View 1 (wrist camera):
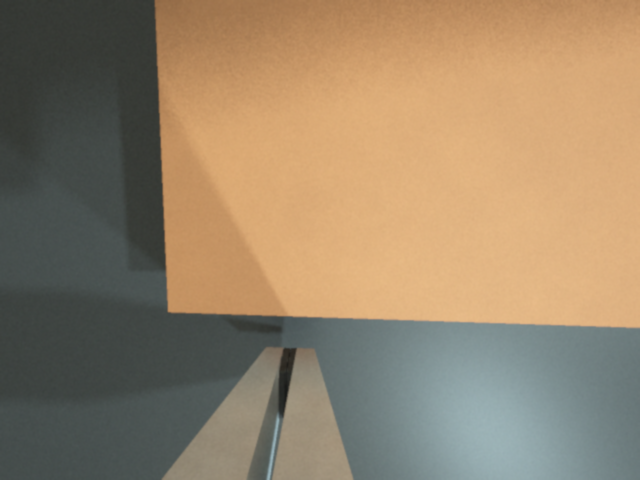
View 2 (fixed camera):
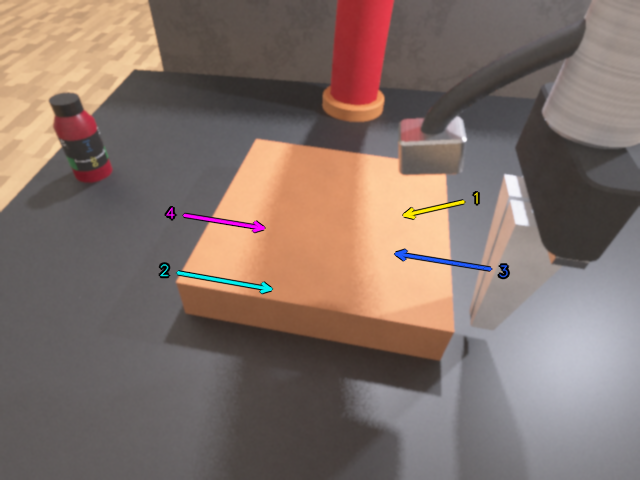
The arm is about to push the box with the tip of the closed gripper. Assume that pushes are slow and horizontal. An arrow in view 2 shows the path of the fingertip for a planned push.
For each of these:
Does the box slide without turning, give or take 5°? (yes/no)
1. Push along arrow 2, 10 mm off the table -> no
